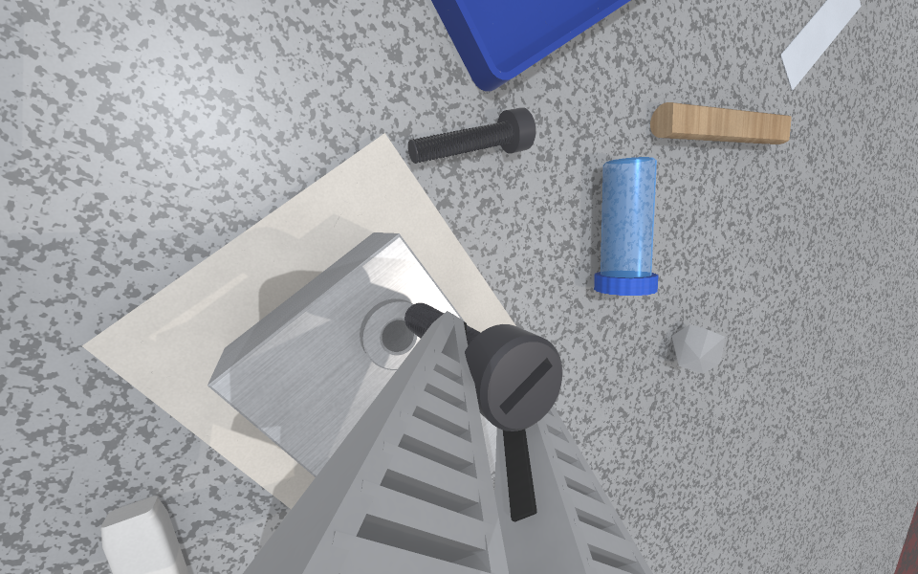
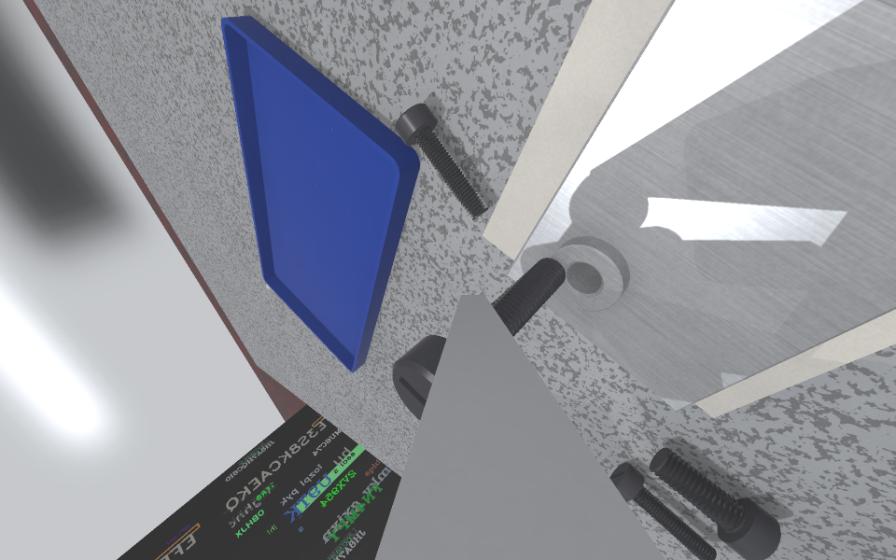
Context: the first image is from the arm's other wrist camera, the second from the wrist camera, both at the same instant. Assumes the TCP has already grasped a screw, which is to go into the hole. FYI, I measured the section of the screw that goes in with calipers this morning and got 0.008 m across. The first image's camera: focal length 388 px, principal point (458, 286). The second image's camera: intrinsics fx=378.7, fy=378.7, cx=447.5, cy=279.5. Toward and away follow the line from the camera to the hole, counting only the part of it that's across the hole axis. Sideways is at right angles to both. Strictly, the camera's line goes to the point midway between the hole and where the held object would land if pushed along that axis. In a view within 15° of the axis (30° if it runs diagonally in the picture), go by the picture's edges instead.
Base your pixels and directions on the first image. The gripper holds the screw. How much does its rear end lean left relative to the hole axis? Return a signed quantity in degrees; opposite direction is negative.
-1.7
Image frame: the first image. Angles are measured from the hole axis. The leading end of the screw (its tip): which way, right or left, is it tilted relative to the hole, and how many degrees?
Left, 1.7°
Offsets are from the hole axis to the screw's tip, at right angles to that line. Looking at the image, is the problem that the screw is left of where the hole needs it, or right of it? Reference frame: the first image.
It's right of it.
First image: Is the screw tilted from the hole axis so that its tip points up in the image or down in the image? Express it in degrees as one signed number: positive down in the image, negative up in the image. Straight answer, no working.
-1.0
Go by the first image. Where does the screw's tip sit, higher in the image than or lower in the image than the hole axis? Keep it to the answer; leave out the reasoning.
Higher
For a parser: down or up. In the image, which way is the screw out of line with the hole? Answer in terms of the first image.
up
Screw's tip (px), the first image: (418, 317)
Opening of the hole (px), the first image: (398, 336)
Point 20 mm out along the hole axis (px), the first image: (424, 360)
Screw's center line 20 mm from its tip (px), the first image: (452, 338)
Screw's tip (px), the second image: (551, 271)
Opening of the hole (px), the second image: (582, 279)
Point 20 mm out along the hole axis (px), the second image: (542, 328)
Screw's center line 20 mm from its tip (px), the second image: (506, 315)
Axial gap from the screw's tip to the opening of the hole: 0.28 cm
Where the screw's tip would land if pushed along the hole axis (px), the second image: (556, 266)
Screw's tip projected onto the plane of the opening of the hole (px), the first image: (415, 315)
